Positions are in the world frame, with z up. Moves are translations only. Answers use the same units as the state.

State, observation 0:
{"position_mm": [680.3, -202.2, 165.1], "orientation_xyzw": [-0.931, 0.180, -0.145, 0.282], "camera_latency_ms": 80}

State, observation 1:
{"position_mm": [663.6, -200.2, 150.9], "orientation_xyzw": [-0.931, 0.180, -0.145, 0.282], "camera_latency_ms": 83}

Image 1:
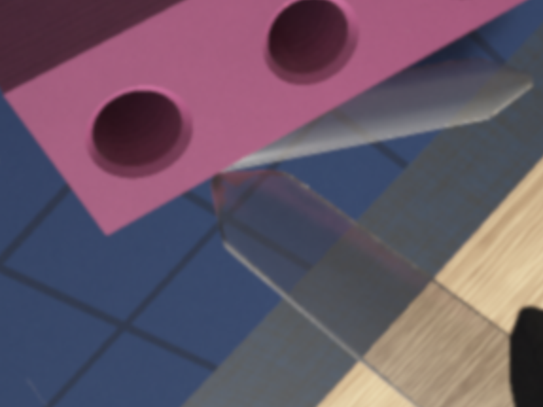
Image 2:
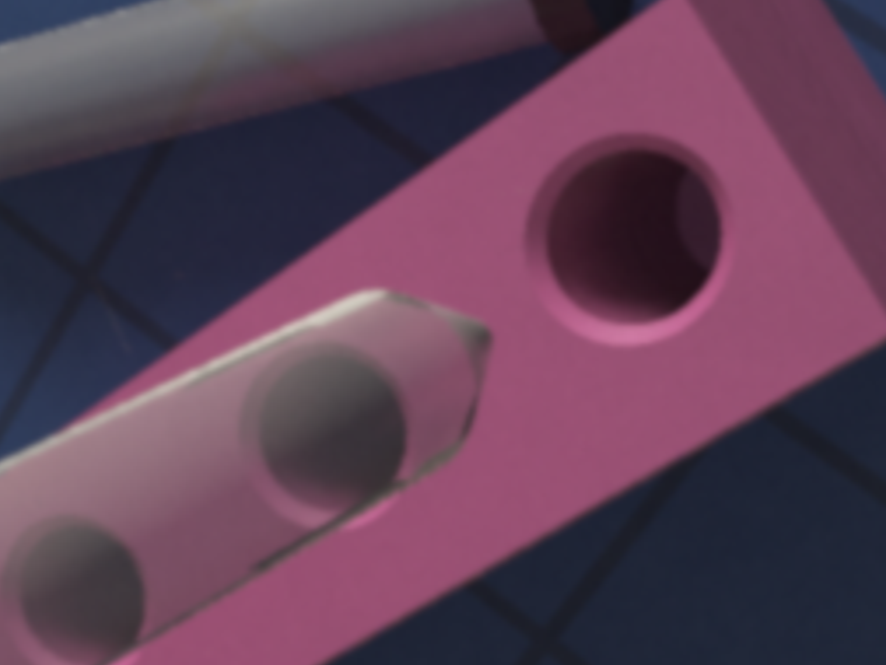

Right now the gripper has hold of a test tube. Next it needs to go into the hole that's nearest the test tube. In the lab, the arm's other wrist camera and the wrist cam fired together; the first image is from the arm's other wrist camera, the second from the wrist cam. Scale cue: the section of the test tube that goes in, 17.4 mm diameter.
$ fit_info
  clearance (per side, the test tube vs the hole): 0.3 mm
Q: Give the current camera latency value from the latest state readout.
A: 83 ms
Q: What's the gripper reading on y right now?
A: -200.2
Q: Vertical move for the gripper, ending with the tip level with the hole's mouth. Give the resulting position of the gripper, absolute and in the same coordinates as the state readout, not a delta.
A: [663.6, -200.2, 120.6]
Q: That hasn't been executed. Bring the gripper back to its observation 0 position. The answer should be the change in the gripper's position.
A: [16.7, -2.0, 14.2]
